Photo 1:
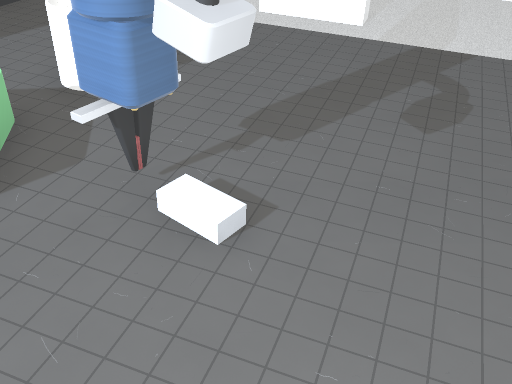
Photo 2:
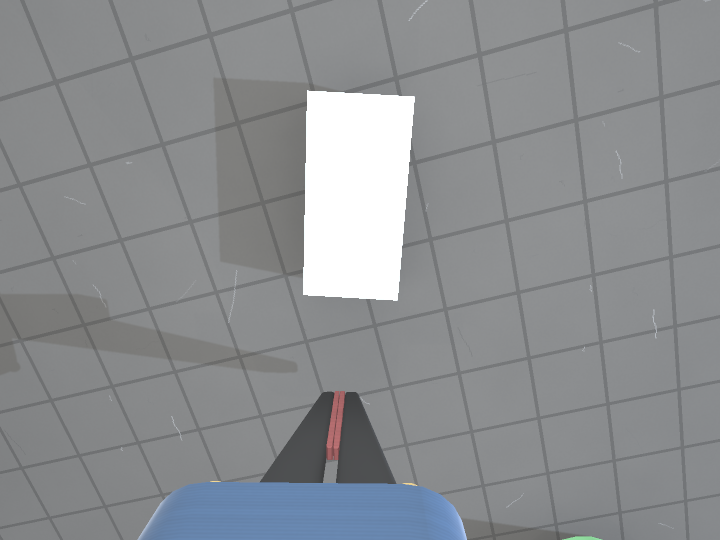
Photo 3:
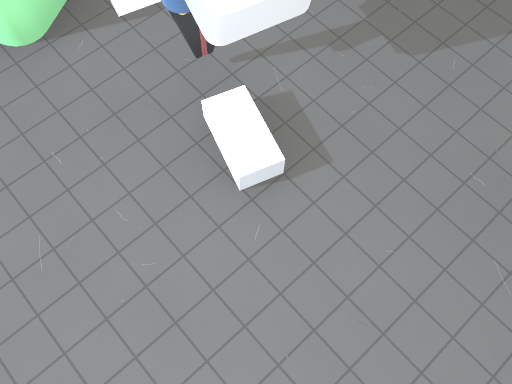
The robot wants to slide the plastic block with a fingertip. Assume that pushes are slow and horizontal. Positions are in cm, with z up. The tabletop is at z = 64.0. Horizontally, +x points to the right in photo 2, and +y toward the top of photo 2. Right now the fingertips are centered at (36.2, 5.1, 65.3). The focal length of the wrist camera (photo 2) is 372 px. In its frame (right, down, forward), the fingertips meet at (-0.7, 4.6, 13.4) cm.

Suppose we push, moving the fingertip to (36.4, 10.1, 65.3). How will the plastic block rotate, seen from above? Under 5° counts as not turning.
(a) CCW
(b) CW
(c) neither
c

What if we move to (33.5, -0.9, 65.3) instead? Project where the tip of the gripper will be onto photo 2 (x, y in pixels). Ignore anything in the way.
(274, 529)
